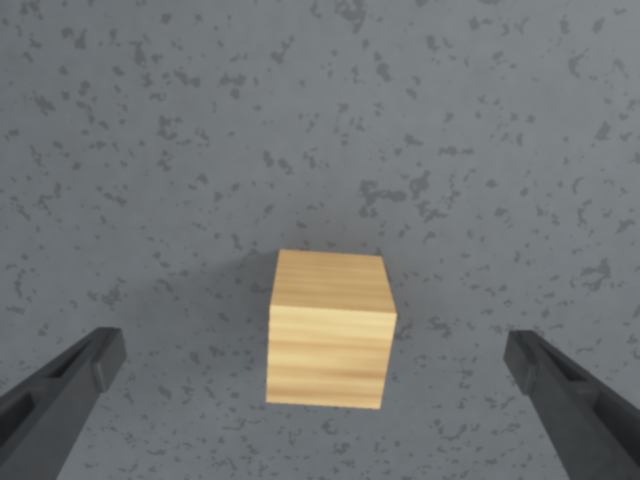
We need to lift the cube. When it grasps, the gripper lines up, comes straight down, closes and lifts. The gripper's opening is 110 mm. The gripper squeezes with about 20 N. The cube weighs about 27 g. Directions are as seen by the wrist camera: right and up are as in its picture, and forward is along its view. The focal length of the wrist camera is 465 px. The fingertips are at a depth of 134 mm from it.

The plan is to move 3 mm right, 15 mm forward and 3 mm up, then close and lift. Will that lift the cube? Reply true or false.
true

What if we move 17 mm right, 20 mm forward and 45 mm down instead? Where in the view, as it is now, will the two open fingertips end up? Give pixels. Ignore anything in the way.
(202, 463) and (533, 465)

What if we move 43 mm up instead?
(125, 191) and (505, 194)
